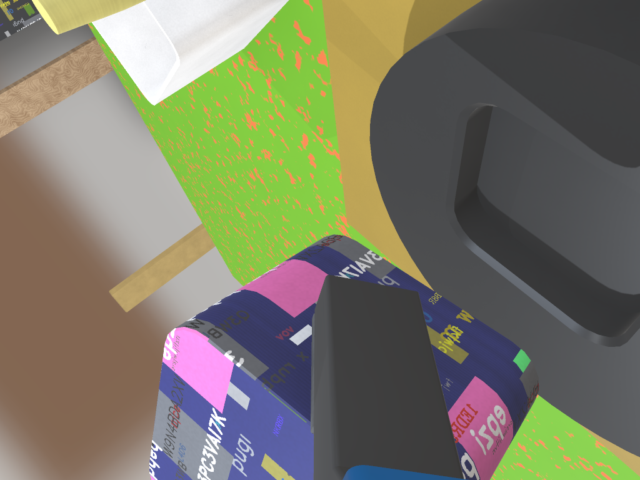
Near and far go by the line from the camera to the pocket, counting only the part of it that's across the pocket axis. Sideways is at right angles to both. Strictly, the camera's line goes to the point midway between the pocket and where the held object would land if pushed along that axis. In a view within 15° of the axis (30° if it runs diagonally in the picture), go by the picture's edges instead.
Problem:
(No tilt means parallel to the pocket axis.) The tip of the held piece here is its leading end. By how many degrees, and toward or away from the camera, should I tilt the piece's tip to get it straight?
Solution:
30.4 degrees, toward the camera.

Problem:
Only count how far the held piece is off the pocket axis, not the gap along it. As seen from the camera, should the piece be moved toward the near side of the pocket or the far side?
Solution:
far

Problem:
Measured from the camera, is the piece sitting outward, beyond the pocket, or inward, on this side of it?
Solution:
Inward

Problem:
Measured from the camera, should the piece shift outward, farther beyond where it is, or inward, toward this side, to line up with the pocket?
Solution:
Outward
